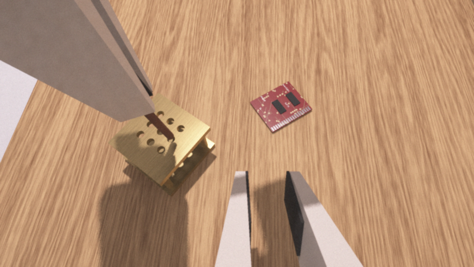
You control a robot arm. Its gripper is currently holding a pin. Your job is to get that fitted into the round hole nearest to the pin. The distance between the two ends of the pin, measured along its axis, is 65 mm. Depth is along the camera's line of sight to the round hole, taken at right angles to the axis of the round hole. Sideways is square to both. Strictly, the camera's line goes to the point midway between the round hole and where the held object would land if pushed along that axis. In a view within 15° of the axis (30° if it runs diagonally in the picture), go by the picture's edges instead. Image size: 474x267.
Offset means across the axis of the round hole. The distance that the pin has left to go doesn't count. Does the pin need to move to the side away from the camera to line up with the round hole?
Yes
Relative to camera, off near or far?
Near
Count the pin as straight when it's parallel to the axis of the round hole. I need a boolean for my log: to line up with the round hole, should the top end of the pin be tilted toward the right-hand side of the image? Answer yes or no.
yes
